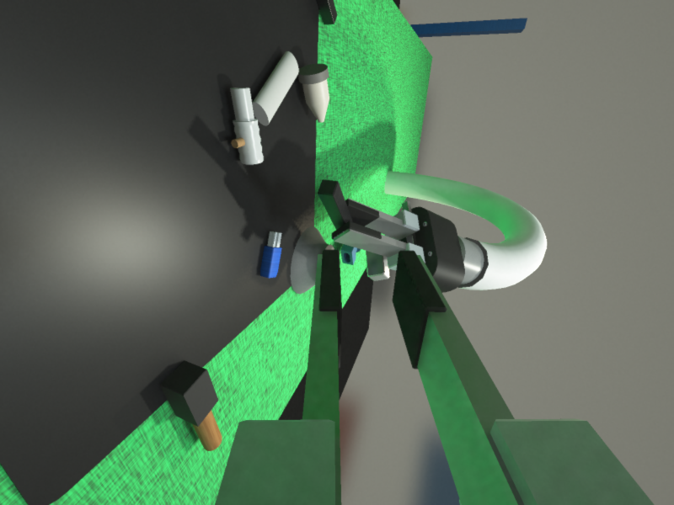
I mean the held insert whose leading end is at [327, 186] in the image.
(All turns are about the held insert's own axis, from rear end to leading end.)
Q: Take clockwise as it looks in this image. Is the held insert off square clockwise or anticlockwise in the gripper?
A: clockwise

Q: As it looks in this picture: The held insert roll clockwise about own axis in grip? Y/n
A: yes

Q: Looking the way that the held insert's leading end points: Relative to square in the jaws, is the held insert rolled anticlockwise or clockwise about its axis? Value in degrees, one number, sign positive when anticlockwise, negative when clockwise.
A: 18.9
